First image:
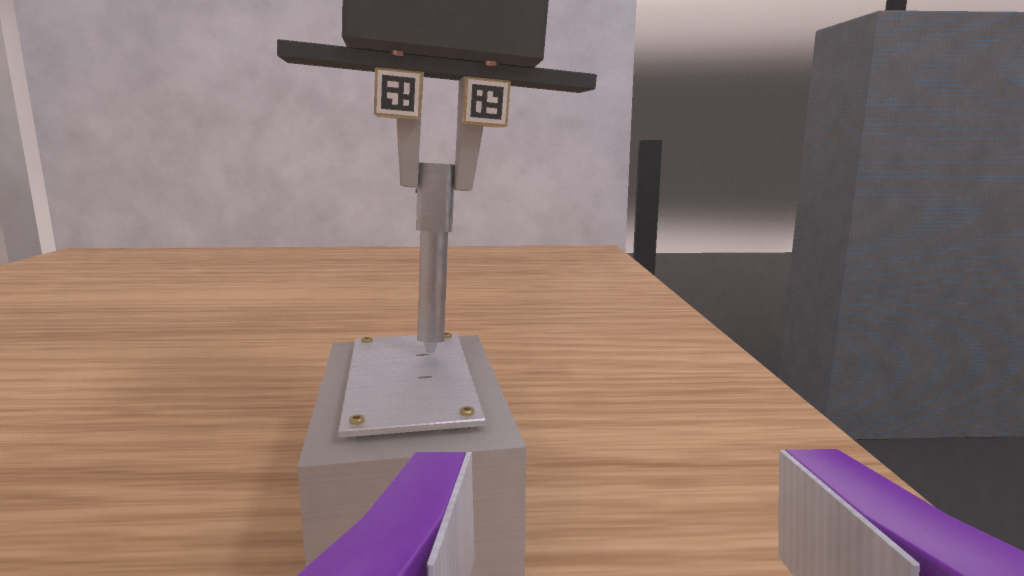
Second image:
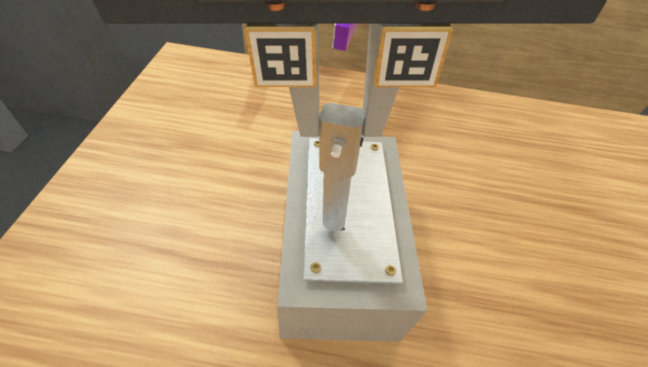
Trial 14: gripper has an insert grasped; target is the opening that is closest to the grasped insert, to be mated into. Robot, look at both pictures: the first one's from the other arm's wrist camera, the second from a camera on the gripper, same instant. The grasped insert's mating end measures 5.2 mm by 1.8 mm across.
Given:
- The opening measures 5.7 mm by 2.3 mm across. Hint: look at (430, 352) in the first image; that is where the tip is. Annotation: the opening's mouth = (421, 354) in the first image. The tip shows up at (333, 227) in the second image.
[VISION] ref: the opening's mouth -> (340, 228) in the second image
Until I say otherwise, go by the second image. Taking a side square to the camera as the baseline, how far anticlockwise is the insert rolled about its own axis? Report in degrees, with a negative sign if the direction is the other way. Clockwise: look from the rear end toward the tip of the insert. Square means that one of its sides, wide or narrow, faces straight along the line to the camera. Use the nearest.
-8

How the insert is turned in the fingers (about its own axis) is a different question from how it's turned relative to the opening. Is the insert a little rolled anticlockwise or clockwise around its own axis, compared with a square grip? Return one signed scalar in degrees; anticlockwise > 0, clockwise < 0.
-13

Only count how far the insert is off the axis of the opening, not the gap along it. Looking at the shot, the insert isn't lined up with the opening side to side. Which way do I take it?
Right

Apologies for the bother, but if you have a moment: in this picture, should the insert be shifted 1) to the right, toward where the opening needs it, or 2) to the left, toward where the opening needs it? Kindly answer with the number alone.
1

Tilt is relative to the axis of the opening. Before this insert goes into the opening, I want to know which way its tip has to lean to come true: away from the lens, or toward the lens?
Toward the lens

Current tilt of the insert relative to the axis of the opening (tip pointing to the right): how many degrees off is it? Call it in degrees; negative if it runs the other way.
3

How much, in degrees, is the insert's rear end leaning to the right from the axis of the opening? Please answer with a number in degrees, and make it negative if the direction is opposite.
-3

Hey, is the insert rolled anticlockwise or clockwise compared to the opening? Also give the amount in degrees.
Clockwise, 13 degrees

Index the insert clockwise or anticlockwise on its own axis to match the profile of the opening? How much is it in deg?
Anticlockwise, 13 degrees
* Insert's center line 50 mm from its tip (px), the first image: (434, 234)
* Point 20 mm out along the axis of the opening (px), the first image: (420, 309)
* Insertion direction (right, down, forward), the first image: [0.00, 0.97, 0.24]
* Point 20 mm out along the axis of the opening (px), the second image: (344, 205)
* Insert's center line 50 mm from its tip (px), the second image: (338, 167)
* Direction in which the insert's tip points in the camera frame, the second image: [-0.02, 0.57, 0.82]
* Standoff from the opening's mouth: 0.9 mm
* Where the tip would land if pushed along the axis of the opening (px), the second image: (333, 228)
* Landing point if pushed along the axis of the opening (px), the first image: (430, 354)
